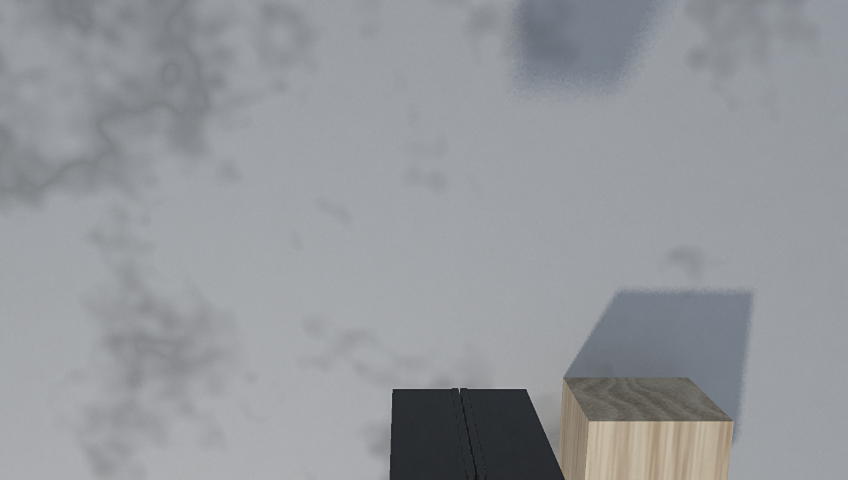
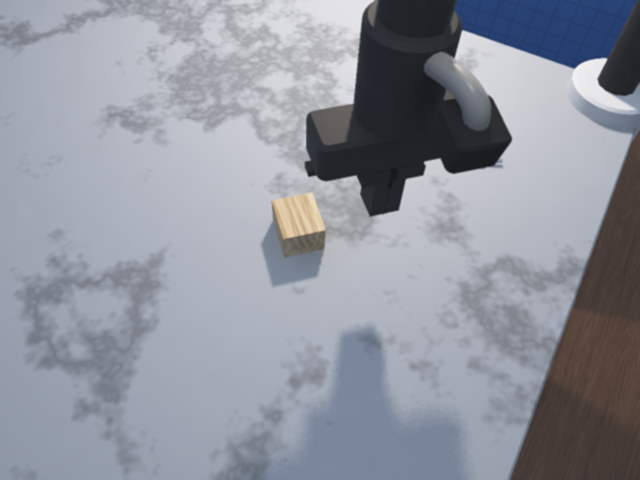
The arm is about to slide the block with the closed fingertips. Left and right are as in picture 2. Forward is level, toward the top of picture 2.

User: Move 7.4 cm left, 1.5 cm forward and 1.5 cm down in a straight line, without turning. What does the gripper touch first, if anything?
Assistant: Nothing
